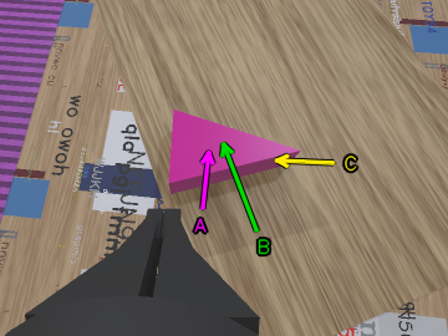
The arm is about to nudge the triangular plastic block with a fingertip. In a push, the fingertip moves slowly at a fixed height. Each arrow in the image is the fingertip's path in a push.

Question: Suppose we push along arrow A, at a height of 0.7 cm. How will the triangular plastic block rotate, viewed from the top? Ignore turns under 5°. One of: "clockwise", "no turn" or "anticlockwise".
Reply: clockwise
